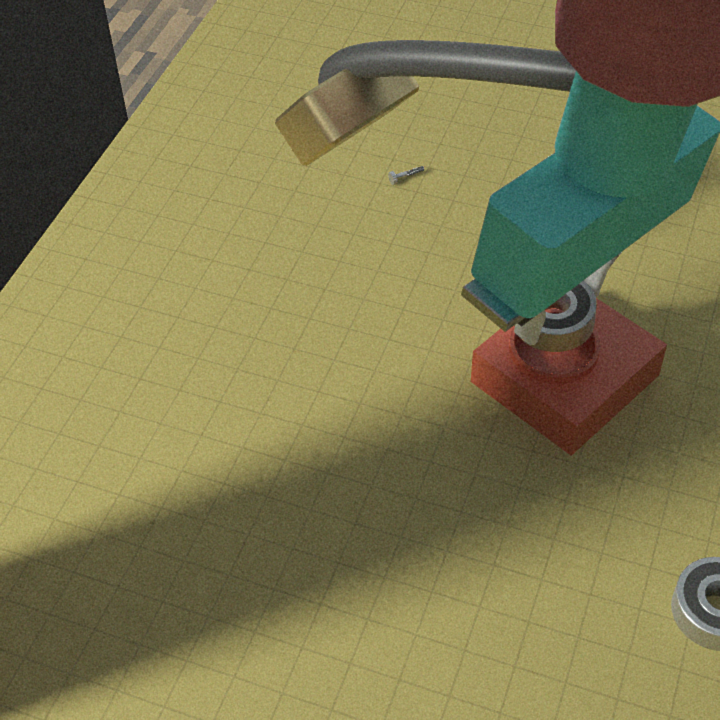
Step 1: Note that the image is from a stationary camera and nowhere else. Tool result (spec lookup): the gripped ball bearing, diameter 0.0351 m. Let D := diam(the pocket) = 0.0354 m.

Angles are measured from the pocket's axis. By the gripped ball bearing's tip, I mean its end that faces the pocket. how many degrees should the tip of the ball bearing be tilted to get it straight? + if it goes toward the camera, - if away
+2°

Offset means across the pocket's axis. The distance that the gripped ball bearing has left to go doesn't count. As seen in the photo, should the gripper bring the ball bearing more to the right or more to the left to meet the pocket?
It should bring it more to the right.

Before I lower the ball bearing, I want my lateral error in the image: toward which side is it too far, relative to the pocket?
The left.

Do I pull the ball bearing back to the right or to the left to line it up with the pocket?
right

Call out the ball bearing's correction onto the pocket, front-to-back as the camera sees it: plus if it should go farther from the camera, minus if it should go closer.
-1 mm

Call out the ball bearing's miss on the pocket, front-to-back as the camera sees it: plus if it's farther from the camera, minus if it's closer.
+1 mm

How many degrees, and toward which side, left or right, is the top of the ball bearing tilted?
3 degrees, left

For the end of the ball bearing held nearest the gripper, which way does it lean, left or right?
left

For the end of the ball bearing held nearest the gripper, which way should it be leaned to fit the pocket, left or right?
right
